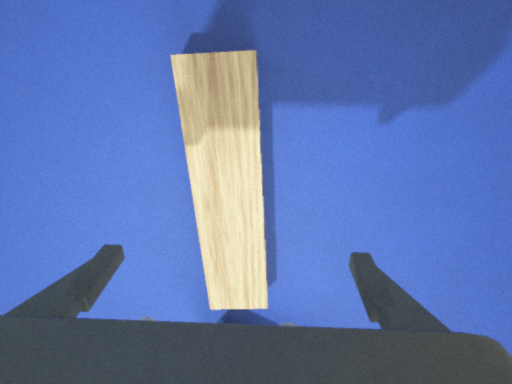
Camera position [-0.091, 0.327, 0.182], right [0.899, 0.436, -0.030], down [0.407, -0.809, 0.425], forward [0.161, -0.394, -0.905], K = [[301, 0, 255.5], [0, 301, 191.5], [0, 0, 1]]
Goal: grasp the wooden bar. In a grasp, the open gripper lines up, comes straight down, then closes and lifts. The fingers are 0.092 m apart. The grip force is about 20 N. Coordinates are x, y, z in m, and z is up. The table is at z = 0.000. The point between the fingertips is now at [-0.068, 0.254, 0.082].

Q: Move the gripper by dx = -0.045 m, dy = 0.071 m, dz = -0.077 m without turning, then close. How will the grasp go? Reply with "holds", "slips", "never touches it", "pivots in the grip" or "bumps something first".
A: never touches it

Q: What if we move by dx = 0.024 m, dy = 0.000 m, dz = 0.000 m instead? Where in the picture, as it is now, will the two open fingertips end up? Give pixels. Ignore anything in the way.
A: [179, 272] and [398, 280]

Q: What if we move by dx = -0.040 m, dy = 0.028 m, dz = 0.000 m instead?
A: [35, 152] and [296, 159]
